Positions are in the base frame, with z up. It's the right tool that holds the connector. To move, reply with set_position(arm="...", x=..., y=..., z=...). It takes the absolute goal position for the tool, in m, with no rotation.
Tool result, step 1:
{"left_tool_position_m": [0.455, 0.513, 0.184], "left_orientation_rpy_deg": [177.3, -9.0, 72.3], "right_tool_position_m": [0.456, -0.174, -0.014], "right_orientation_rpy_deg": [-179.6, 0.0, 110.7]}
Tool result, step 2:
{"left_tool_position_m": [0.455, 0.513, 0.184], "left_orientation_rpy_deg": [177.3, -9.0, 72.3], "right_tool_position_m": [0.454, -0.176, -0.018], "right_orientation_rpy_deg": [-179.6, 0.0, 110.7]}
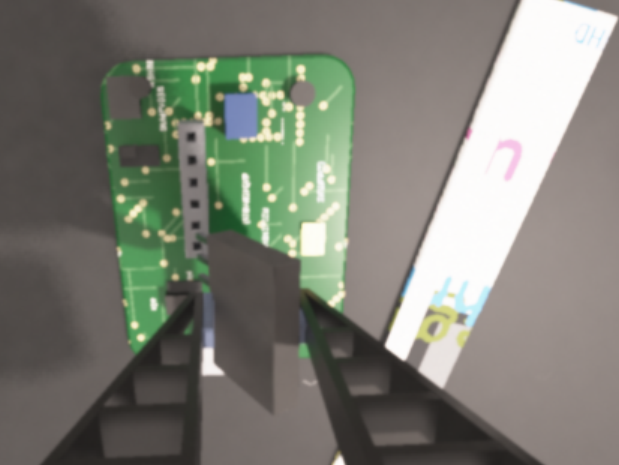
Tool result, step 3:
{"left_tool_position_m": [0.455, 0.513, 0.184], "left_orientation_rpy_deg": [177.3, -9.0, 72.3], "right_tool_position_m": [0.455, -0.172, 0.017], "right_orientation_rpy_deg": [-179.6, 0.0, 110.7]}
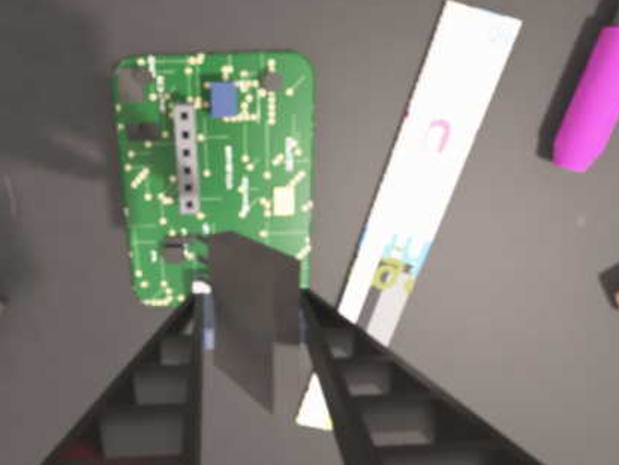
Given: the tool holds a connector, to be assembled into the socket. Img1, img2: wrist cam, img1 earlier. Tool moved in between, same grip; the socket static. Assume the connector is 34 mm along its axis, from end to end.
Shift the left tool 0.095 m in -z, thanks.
set_position(arm="left", x=0.455, y=0.513, z=0.089)
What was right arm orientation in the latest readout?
[-179.6, 0.0, 110.7]
